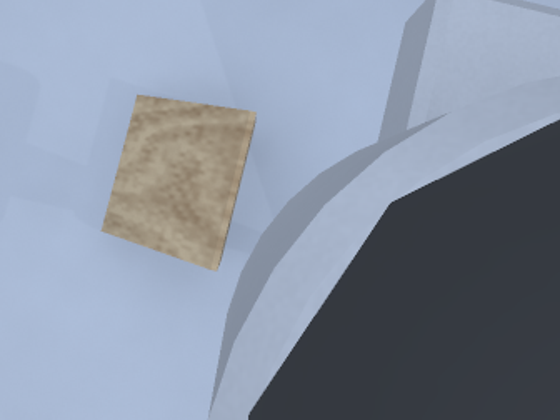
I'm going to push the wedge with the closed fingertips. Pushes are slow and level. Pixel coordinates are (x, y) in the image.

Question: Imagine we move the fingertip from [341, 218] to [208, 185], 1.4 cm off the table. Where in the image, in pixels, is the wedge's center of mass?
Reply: [193, 180]

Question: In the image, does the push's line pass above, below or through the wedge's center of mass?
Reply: Through it

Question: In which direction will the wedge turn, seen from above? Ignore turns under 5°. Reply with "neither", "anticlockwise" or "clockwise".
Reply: neither
